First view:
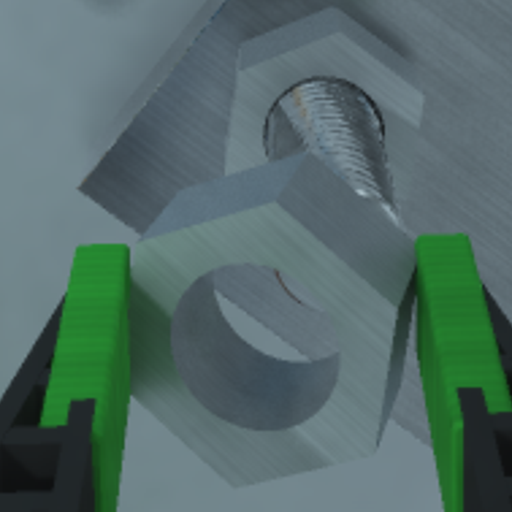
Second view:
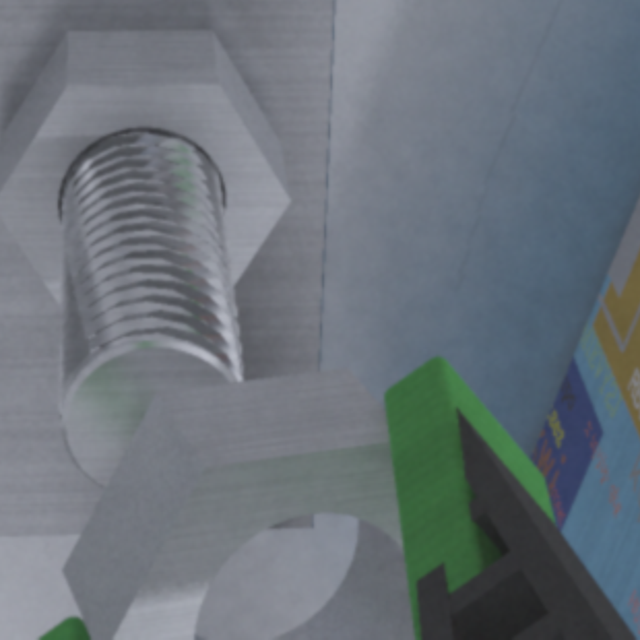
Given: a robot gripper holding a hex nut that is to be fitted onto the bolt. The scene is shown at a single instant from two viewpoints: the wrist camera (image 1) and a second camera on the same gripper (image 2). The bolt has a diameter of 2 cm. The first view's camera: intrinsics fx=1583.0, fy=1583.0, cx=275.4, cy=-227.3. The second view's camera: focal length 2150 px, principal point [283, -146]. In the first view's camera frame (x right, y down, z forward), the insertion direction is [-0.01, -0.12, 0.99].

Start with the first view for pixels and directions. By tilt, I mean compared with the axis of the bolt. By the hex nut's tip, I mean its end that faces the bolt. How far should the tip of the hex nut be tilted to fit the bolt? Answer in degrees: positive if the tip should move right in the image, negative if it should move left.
-16°
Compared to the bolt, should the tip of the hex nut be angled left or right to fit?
Left.
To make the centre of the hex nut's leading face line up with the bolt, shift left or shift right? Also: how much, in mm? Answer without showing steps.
7 mm right
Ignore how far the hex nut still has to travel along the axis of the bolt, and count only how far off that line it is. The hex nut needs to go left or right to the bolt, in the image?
Right
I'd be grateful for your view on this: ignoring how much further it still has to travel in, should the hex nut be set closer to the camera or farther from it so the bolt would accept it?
farther
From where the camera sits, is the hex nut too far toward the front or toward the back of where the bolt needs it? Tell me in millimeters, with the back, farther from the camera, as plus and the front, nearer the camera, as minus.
-5 mm
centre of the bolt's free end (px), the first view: [338, 252]
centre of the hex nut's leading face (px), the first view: [290, 284]
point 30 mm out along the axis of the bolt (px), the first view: [351, 355]
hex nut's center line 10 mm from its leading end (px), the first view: [269, 320]
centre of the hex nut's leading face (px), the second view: [254, 539]
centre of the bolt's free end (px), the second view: [154, 423]
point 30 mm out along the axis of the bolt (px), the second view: [165, 615]
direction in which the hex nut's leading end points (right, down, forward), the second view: [-0.30, -0.15, 0.94]
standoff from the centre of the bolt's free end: 21 mm
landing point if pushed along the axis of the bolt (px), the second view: [239, 415]
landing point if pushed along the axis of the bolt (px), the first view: [287, 220]
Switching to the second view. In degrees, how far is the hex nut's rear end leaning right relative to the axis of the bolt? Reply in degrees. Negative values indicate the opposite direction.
+13
